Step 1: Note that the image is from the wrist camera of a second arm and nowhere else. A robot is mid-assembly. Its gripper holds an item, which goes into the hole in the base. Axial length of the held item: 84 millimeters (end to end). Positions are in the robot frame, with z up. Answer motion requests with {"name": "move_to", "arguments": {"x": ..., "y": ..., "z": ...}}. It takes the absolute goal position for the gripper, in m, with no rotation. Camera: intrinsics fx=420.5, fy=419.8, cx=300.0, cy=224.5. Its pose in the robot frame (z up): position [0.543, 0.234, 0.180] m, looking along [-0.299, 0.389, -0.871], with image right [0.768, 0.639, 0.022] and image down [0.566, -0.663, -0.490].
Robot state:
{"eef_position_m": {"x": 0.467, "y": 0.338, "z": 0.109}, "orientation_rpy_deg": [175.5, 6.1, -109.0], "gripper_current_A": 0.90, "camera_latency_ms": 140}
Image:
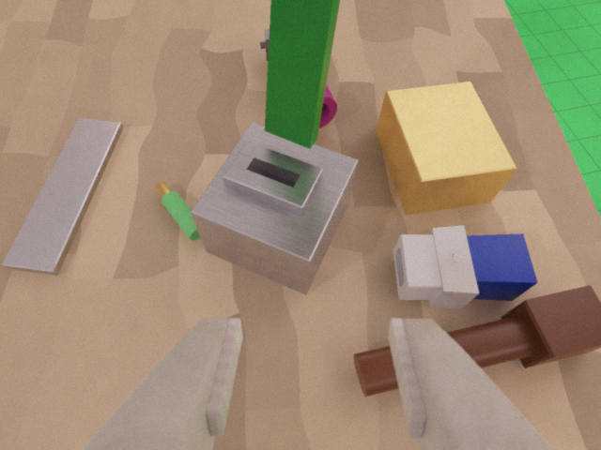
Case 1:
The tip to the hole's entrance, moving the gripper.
{"name": "move_to", "arguments": {"x": 0.470, "y": 0.323, "z": 0.103}}
